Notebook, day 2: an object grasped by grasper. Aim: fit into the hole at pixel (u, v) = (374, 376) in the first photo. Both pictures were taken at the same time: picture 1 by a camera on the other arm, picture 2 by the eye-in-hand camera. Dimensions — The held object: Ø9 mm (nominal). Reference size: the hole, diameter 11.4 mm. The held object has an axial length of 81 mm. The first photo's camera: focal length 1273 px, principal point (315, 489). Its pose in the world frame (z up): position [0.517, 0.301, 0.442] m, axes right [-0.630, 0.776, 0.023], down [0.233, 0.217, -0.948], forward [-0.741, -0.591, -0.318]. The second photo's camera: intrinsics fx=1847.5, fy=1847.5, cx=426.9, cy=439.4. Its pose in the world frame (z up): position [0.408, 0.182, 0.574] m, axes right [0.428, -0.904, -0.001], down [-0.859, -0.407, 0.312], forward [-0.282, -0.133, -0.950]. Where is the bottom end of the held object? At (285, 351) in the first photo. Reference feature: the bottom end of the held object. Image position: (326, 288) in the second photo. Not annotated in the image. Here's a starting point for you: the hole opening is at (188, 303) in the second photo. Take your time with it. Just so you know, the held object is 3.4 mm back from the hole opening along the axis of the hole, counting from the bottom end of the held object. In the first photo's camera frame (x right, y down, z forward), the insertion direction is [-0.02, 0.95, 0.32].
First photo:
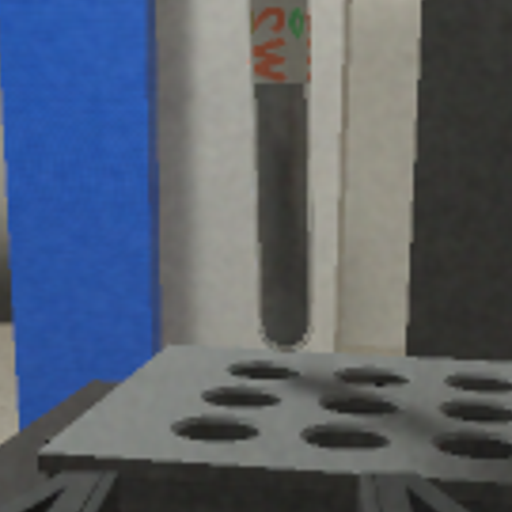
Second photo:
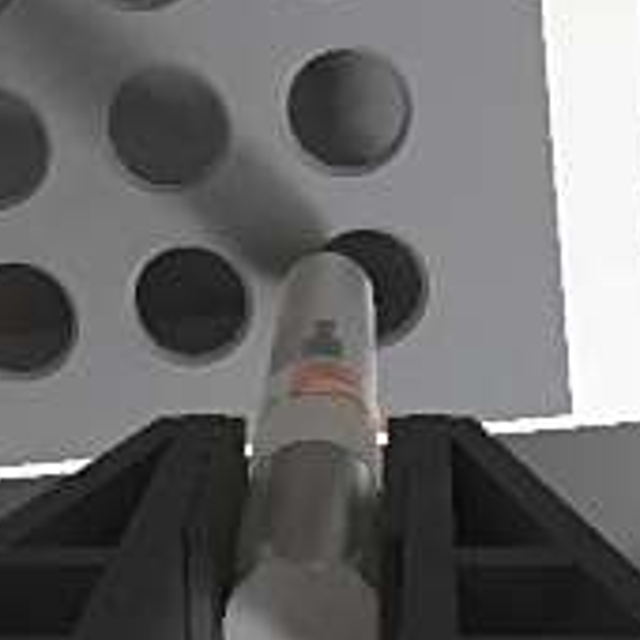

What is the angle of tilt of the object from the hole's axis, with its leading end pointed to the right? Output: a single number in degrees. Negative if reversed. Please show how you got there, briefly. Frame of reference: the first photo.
Leading end at (285, 351)
50 mm back along its center line: (279, 15)
If it were straight, that would be at (291, 15)
The difference has a component of 12.2 px to the left
At about 6.83 px/mm, that's 12.2 / 6.83 = 1.8 mm
Its rear end leans asin(1.8 / 50) = 2° that way, so its leading end points to the right
Final answer: 2
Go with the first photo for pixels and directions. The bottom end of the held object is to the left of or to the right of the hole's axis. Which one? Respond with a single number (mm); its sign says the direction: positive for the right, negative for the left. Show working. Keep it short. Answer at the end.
Leading end at (285, 351), hole at (374, 376)
Gap along the axis ≈ 3.4 mm
Pushed straight in, it lands at (285, 372)
Its miss has a component of 88.9 px to the left
Scale that way ≈ 6.28 px/mm
Offset = 88.9 / 6.28 = 14.2 mm
Final answer: -14.2
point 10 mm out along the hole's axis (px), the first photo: (376, 313)
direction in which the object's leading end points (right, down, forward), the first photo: [0.01, 0.95, 0.31]
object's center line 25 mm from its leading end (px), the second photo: (322, 358)
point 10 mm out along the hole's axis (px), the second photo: (175, 329)
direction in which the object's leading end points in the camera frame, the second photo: [-0.04, -0.31, 0.95]
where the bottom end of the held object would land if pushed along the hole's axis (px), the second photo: (328, 280)
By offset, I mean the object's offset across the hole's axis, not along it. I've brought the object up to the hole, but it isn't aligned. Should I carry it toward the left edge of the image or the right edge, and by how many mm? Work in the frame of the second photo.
The left edge, 14.0 mm
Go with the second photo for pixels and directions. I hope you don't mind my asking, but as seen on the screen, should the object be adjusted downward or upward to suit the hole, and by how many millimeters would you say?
Downward, 2.4 mm
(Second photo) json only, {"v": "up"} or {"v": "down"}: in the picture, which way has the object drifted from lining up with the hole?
{"v": "up"}
